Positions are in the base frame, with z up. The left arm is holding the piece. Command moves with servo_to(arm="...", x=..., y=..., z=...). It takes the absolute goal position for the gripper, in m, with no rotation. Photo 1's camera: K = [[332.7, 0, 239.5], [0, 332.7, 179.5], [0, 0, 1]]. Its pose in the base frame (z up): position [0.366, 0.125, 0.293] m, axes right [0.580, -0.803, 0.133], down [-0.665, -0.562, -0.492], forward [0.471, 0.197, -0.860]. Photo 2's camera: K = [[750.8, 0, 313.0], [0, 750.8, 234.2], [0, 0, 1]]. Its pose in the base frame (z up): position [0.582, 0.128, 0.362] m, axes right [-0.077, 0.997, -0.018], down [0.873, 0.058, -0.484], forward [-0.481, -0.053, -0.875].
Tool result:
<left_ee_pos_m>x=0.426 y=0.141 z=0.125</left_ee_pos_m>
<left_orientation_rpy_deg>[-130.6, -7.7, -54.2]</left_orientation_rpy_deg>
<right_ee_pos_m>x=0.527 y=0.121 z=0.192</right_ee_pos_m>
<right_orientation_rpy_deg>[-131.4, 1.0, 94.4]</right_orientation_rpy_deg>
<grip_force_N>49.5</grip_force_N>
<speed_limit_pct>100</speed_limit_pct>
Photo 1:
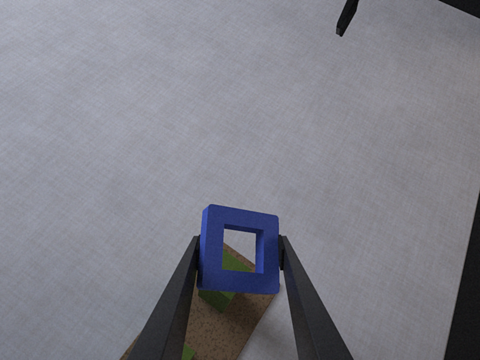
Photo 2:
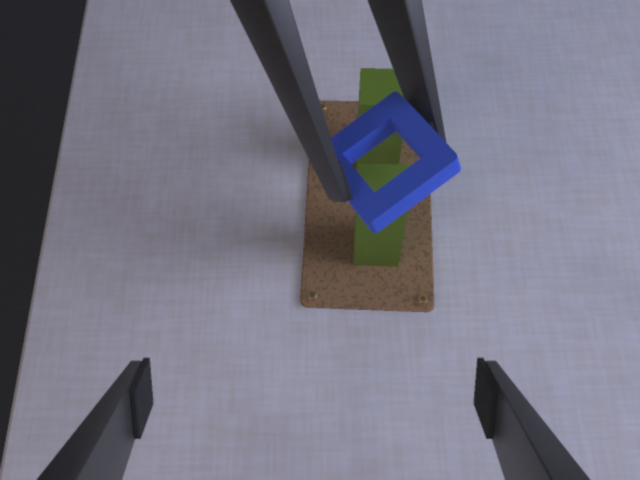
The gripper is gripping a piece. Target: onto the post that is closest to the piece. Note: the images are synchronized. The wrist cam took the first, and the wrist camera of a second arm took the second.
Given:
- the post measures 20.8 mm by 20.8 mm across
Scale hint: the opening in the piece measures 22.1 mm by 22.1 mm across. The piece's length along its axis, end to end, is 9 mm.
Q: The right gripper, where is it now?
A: x=0.527 y=0.121 z=0.192
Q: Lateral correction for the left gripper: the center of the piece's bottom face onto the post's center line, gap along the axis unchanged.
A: servo_to(arm="left", x=0.420, y=0.140, z=0.125)
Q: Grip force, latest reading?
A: 49.5 N
